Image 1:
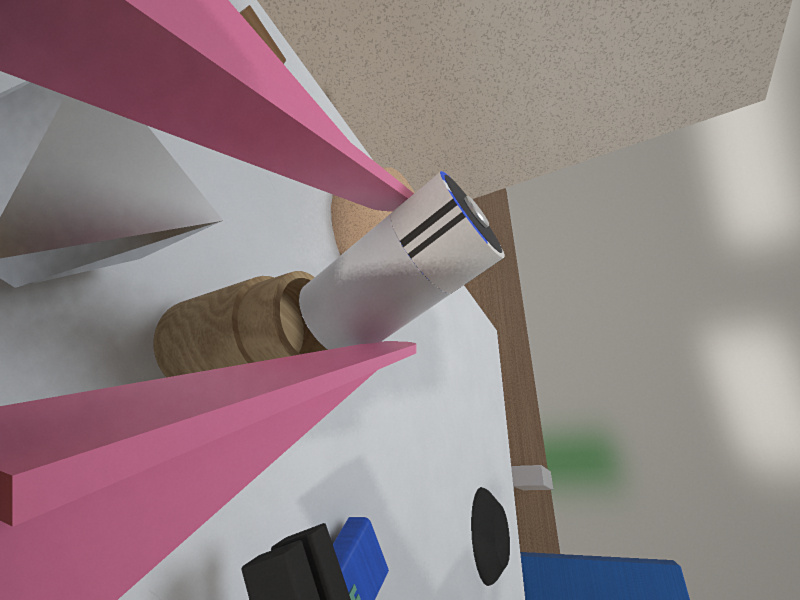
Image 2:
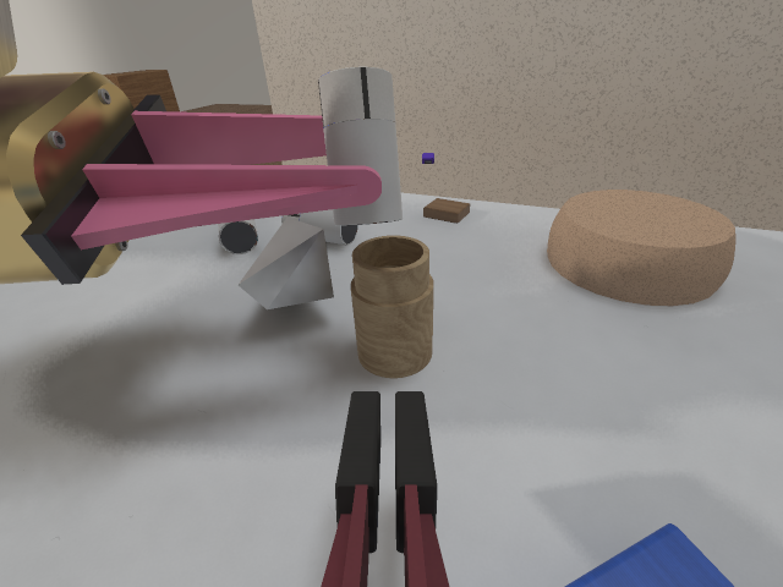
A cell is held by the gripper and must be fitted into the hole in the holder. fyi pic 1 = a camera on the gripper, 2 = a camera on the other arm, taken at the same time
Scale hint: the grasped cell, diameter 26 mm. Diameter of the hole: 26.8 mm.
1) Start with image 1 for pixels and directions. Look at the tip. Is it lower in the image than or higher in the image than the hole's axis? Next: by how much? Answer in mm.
2.6 mm lower
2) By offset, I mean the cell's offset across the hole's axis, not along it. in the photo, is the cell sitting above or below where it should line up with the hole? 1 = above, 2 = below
2
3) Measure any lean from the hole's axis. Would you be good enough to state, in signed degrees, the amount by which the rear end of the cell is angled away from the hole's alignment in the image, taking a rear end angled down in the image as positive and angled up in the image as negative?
-20°
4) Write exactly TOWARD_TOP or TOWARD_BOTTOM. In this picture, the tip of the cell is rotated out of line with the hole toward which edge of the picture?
TOWARD_BOTTOM
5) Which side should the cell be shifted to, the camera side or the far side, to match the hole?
The far side, 8.3 mm.
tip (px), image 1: [333, 320]
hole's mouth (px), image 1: [309, 317]
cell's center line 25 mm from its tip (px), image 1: [397, 271]
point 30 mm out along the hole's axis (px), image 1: [389, 297]
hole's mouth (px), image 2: [390, 251]
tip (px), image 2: [368, 222]
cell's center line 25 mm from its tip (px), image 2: [362, 153]
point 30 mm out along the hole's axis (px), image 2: [387, 178]
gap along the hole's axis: 14.8 mm
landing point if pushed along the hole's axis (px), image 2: [371, 257]
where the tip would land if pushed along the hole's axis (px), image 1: [294, 329]
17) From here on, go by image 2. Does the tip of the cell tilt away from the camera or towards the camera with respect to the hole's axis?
towards
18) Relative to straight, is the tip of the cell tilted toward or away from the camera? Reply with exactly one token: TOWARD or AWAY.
TOWARD
